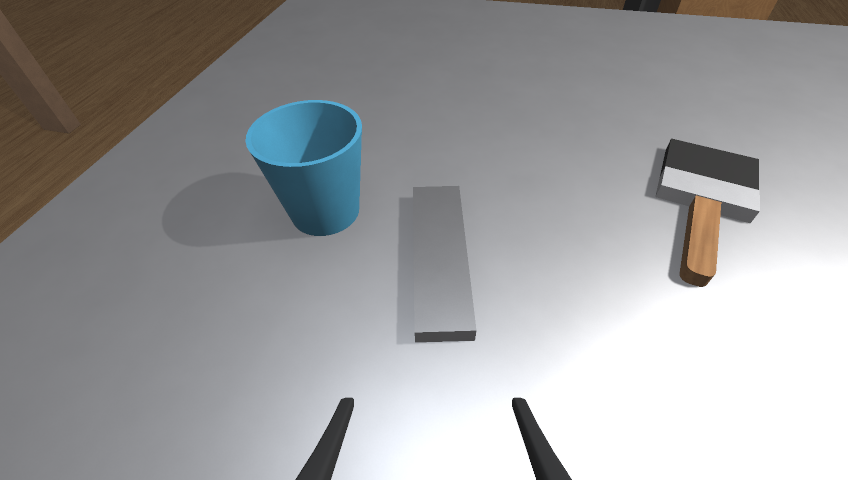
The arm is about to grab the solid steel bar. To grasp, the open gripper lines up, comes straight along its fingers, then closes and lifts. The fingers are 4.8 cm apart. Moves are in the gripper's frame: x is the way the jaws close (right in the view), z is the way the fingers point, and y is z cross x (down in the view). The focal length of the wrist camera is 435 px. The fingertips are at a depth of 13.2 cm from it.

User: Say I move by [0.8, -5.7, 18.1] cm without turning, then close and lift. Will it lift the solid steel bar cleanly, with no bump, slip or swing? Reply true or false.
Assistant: false

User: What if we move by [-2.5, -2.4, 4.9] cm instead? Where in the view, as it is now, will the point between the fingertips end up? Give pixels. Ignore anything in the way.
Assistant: [370, 286]

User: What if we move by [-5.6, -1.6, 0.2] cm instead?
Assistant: [248, 351]

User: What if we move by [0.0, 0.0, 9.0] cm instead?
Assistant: [432, 311]

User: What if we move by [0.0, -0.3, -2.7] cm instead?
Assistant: [433, 449]
